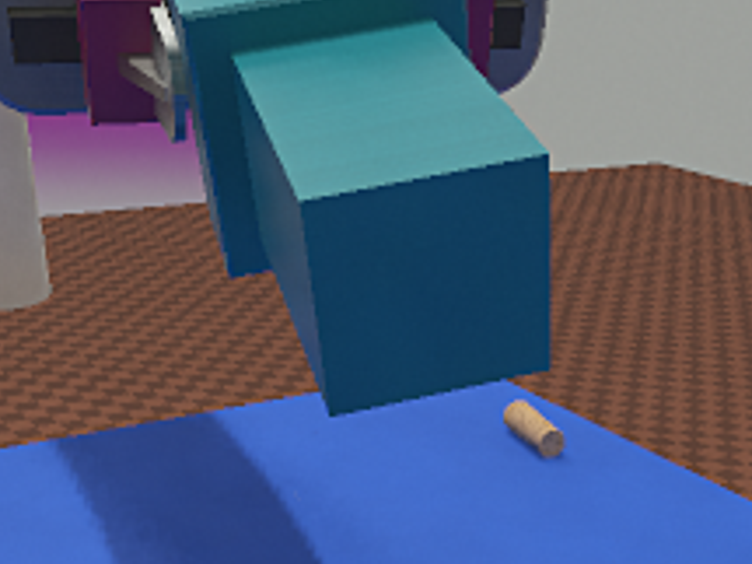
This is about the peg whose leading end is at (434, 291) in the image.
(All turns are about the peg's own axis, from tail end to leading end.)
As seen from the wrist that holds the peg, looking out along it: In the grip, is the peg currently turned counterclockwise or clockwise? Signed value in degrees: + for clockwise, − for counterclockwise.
8
